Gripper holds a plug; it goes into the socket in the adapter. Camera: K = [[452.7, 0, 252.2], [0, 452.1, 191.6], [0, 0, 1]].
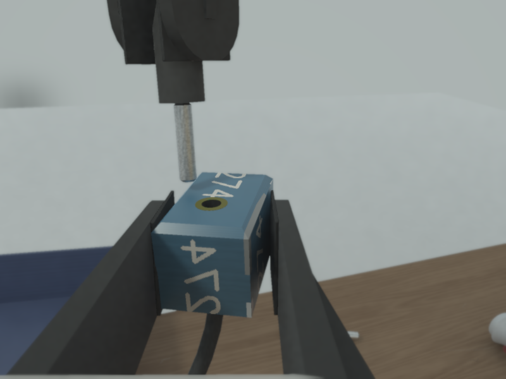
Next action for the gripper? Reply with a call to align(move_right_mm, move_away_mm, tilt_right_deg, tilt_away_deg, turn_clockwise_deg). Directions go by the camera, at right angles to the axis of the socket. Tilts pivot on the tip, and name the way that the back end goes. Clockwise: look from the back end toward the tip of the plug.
align(4.7, -9.2, -1, -10, 0)

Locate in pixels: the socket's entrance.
[211, 203]

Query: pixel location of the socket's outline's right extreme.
[221, 202]

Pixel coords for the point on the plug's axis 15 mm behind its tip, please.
[183, 115]

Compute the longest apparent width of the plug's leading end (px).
12

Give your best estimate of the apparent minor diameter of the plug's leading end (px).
2

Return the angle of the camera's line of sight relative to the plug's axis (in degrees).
78

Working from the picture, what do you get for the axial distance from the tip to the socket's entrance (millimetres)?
2

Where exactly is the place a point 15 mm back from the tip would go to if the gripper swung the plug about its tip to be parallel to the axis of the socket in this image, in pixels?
[182, 117]

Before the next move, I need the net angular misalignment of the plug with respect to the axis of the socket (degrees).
10
